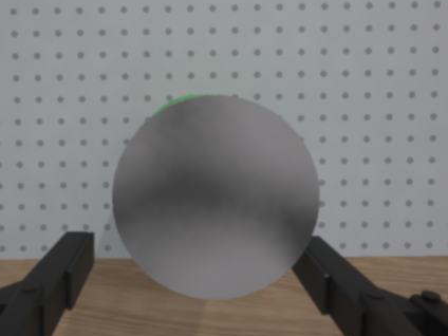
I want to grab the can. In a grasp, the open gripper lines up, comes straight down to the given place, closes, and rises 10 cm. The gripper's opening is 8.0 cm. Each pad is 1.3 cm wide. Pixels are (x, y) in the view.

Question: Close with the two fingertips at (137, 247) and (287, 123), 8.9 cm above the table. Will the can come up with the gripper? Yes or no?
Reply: Yes
